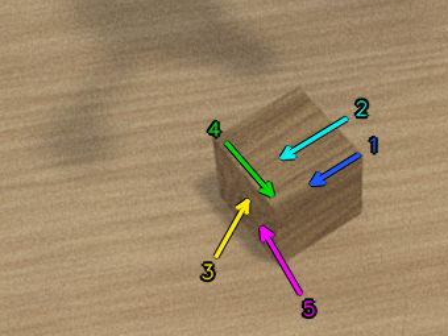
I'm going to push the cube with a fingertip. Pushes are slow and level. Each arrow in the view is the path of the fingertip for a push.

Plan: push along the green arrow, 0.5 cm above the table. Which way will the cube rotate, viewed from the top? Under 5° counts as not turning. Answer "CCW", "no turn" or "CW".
CCW
